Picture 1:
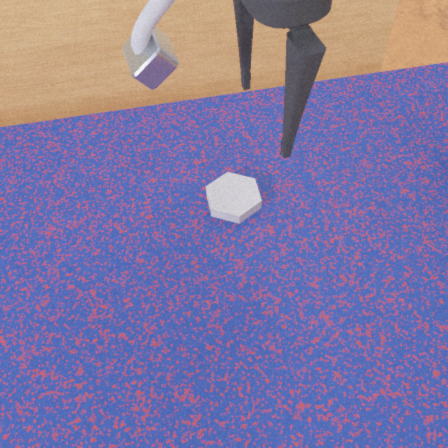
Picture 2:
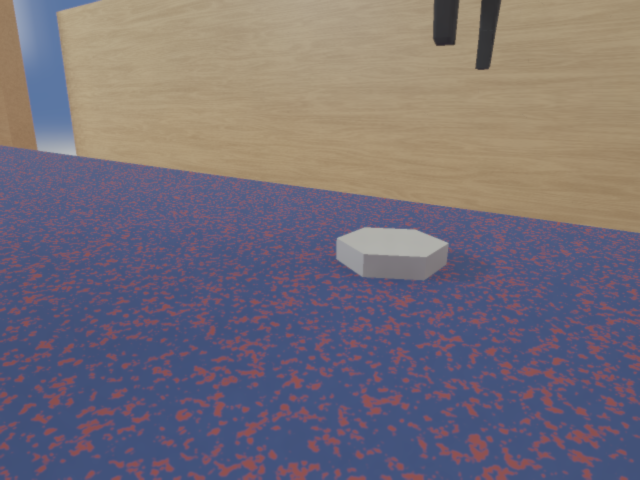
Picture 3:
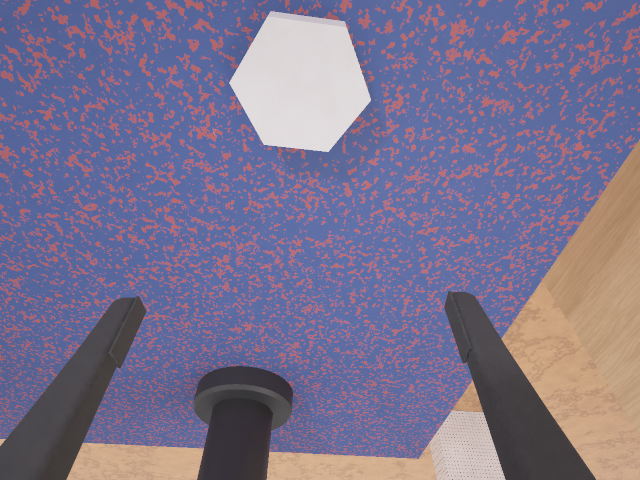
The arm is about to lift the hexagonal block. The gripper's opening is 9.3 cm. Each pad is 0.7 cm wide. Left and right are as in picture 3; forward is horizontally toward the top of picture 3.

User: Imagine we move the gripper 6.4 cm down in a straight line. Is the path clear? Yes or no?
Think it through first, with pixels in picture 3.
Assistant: Path of the gripper's tip: (293, 301) to (301, 189)
Height above the table: 10.9 cm to 4.5 cm
Nothing is in the way.
Answer: Yes
